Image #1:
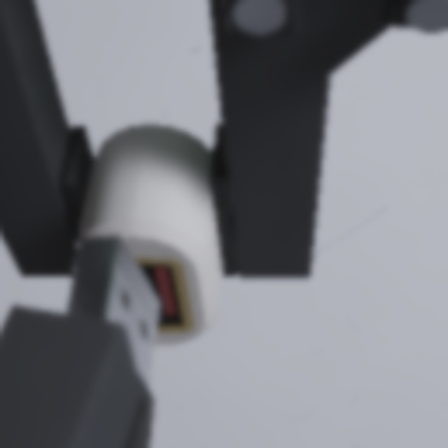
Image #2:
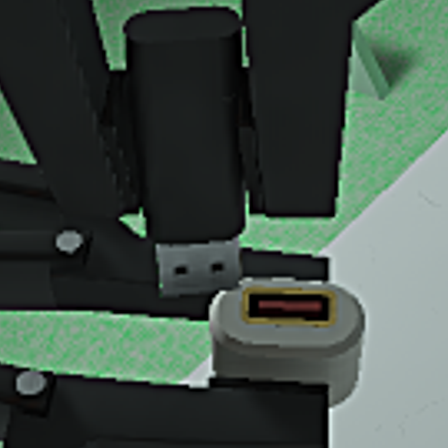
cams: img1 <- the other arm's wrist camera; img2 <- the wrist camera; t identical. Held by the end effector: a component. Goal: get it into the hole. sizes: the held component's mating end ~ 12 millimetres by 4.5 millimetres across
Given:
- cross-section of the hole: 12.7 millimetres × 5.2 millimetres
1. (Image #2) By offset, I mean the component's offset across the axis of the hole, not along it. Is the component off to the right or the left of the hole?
It's off to the left.
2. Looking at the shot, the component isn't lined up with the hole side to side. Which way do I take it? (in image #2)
Right
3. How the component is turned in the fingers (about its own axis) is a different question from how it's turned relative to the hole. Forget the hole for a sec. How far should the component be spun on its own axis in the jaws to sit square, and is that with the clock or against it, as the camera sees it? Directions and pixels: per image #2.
11 degrees with the clock
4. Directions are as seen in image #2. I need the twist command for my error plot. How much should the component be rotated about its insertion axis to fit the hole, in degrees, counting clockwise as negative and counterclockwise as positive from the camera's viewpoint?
-11°
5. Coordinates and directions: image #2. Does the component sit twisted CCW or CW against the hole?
It sits twisted 11° CCW.
